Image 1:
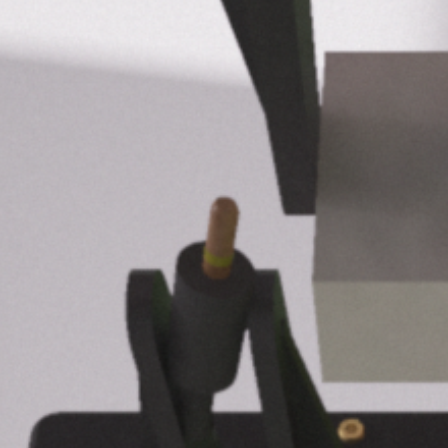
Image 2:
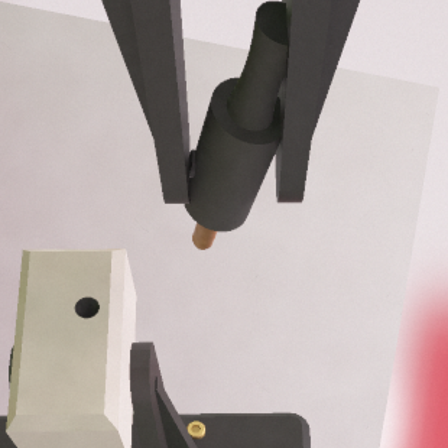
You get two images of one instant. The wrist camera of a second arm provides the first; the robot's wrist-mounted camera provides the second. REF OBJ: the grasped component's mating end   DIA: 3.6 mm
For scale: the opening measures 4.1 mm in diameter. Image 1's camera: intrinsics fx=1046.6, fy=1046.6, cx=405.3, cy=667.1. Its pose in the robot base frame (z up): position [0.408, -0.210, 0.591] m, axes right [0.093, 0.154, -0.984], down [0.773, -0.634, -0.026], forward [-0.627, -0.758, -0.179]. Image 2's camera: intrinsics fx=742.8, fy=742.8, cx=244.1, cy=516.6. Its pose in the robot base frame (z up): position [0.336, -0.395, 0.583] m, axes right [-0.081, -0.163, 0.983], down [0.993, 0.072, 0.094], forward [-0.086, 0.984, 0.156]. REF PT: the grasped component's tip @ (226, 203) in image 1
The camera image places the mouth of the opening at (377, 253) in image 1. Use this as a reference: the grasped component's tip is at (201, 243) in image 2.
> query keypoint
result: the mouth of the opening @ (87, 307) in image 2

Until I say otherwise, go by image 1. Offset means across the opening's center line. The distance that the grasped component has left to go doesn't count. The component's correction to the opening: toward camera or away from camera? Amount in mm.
Toward camera, 13 mm.
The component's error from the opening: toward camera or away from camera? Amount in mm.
Away from camera, 13 mm.
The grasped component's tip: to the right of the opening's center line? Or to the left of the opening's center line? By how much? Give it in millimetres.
left, 17 mm
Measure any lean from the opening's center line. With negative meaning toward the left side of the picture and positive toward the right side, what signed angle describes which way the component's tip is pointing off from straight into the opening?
+16°
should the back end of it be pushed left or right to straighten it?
right
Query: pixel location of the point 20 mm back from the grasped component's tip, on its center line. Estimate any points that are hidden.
(208, 322)
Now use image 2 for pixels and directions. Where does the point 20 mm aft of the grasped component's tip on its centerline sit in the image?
(232, 158)
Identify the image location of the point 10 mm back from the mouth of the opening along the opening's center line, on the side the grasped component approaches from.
(74, 270)
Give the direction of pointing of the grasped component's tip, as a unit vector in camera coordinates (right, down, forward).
[-0.28, 0.26, 0.92]
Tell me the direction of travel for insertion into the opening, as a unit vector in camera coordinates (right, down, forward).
[-0.01, 0.30, 0.95]
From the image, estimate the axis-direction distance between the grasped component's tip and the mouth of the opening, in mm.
2 mm
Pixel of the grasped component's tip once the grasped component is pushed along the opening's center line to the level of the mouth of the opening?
(201, 251)
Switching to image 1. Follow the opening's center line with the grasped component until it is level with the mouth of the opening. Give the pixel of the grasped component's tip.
(223, 188)
